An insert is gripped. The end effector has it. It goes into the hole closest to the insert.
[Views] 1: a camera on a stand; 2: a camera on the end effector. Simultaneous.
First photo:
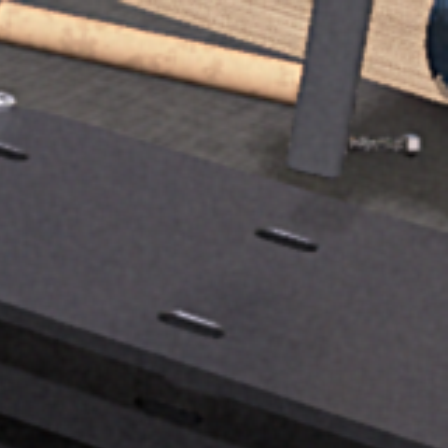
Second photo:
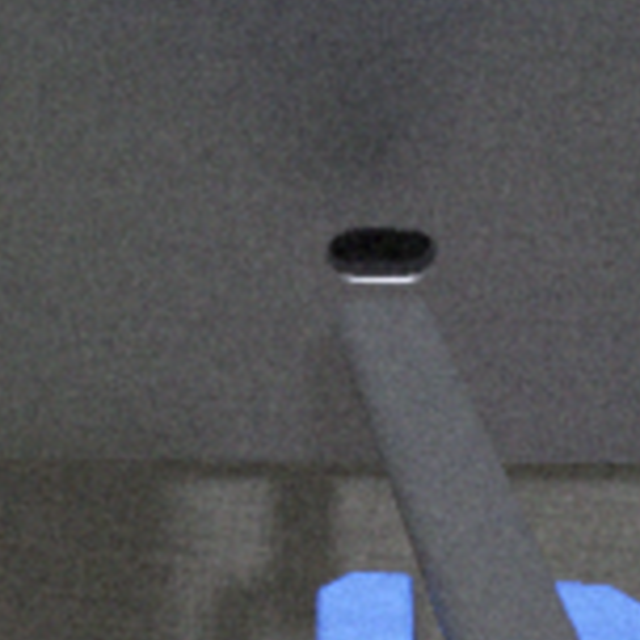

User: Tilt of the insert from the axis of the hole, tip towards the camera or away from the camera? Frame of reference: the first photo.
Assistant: Away

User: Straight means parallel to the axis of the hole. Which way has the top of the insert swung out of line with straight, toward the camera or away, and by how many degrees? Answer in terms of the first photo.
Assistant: Toward the camera, 7.5°

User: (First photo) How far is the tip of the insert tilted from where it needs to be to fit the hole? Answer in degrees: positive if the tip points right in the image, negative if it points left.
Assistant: +5.7°

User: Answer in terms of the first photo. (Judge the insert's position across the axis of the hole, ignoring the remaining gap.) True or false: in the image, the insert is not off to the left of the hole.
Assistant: True

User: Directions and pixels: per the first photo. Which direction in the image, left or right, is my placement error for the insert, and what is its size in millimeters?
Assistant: Right, 1.2 mm

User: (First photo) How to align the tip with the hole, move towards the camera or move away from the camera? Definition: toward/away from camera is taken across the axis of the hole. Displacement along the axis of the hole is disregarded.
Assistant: Away
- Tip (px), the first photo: (313, 171)
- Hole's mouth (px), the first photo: (286, 239)
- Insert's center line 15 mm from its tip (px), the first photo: (327, 90)
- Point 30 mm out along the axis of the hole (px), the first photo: (333, 76)
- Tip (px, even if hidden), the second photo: (381, 318)
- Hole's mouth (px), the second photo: (381, 255)
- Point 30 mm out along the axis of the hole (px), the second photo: (414, 438)
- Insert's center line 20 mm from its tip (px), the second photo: (423, 422)
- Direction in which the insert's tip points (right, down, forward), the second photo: [-0.11, -0.61, 0.78]
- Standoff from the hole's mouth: 13.8 mm
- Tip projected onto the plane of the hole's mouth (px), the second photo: (368, 240)
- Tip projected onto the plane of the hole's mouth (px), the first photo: (292, 245)

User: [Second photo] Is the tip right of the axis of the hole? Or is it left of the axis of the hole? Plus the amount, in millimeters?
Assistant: 1.1 mm left

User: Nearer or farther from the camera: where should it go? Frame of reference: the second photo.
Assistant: farther
